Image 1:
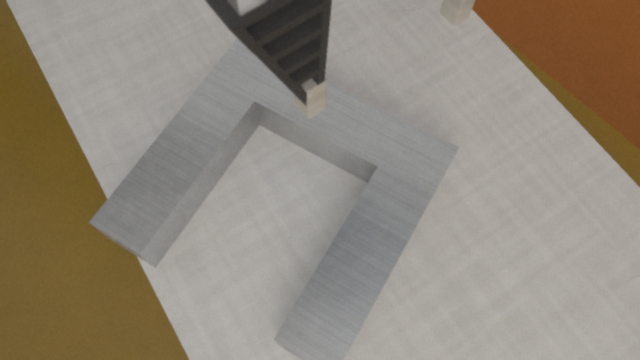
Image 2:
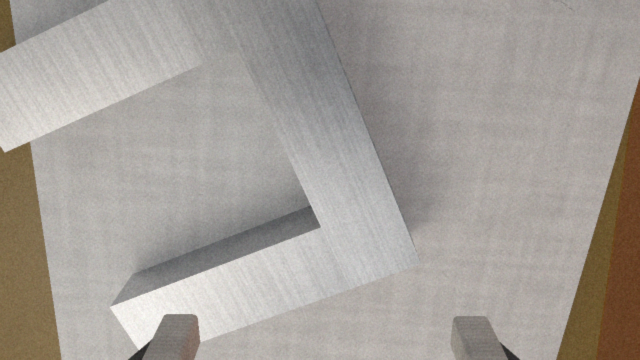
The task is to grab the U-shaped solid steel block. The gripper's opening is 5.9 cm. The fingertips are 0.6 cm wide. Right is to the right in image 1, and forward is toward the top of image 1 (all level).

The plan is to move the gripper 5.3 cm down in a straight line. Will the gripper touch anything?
No.
